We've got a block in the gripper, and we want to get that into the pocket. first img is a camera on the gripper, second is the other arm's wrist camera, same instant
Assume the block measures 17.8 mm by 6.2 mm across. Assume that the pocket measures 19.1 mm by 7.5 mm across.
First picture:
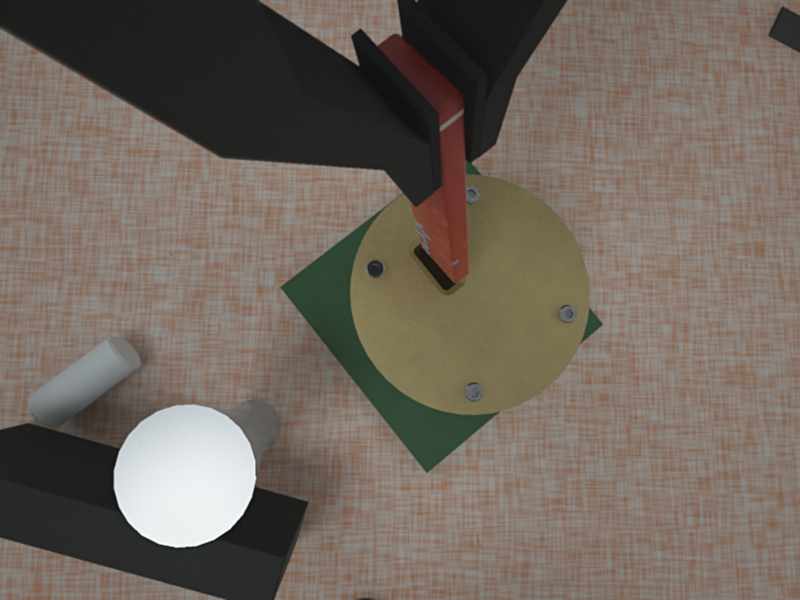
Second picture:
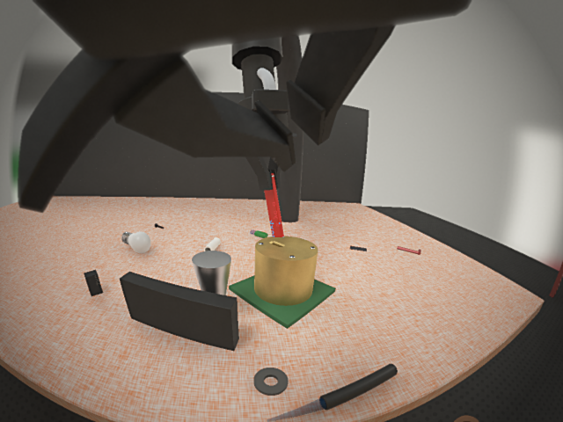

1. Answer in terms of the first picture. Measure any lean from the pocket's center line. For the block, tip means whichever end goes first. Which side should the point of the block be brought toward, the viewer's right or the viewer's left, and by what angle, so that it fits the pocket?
The viewer's left, 11.5°
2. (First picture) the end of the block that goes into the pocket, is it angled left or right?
right
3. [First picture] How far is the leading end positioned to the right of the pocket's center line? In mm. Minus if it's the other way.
+1.2
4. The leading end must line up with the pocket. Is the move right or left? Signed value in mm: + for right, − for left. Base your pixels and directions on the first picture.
-1.2
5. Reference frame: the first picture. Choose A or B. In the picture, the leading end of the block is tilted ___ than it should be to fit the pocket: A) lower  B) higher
A
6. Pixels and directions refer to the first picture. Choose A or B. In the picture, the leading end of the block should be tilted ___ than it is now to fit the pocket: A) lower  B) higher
B
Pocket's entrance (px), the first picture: (437, 263)
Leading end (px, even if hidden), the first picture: (445, 259)
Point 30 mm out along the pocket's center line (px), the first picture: (451, 246)
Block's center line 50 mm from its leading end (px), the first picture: (432, 182)
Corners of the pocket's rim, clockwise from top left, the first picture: (412, 249), (428, 236), (463, 278), (446, 292)
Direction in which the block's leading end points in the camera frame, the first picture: [0.15, 0.27, 0.95]
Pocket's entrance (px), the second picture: (276, 244)
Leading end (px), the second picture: (278, 236)
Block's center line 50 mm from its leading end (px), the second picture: (271, 200)
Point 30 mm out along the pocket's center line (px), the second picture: (278, 222)
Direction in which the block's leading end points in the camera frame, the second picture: [0.17, 0.98, 0.08]
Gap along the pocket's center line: 10.4 mm
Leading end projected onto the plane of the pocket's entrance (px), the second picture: (277, 244)
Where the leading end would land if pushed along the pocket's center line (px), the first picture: (440, 264)
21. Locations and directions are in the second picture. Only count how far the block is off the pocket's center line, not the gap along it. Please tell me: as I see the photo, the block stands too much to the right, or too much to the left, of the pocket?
Too much to the right
